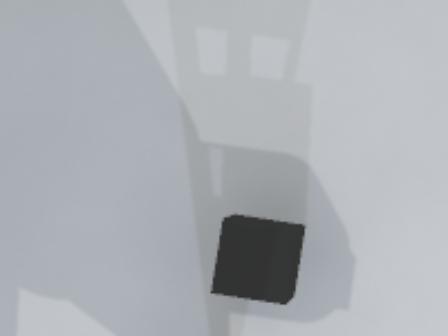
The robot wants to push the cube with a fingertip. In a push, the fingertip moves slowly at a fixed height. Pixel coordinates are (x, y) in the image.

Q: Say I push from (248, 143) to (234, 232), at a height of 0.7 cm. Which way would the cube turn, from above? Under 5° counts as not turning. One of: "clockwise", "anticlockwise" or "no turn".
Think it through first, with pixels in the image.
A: In the image, it goes mostly down.
The center of mass is at (259, 258).
The push's line passes left of the center of mass.
Pushing down, left of the center of mass, turns it counterclockwise.
Answer: anticlockwise
